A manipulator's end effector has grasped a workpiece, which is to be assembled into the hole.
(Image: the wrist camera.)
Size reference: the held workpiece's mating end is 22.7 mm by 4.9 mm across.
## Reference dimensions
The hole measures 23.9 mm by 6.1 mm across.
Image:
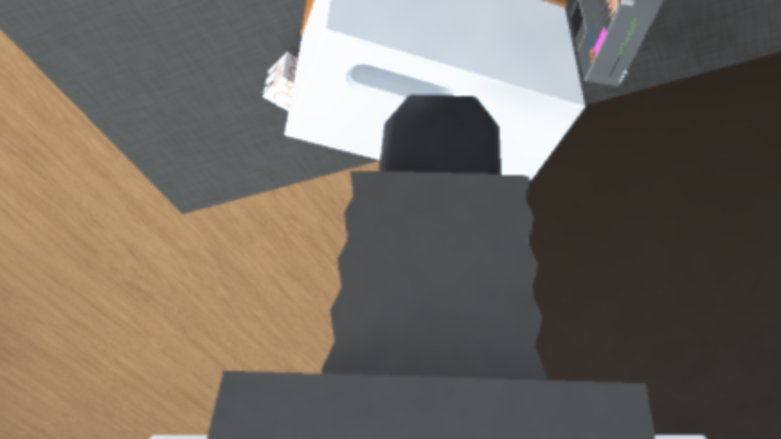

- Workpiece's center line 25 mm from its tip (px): (439, 194)
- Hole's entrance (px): (404, 89)
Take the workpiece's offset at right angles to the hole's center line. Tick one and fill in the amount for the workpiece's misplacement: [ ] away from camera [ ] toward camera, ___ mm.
Toward camera, 5.2 mm
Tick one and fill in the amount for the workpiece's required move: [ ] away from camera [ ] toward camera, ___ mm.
Away from camera, 5.2 mm
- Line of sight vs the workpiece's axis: 41.9°
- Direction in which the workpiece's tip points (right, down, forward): [0.03, -0.68, 0.73]
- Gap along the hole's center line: 8.9 mm
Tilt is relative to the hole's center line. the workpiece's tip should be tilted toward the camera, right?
yes
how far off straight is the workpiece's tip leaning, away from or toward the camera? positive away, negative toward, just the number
+1.5°
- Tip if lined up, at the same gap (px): (403, 118)
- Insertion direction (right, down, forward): [0.00, -0.70, 0.71]
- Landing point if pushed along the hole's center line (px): (441, 71)
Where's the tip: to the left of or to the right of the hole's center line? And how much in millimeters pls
7.9 mm right
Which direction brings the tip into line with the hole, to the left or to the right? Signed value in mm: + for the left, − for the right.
+7.9
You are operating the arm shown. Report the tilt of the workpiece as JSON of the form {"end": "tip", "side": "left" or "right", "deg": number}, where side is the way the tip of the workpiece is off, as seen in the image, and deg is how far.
{"end": "tip", "side": "right", "deg": 1.9}
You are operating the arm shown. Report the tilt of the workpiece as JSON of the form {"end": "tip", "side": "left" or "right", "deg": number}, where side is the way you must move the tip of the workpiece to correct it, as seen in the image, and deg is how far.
{"end": "tip", "side": "left", "deg": 1.9}
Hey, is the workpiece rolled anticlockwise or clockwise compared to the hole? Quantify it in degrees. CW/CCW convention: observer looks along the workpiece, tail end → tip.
21.4° anticlockwise
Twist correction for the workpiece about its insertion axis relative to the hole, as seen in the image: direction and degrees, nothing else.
clockwise 21.4°
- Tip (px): (442, 100)
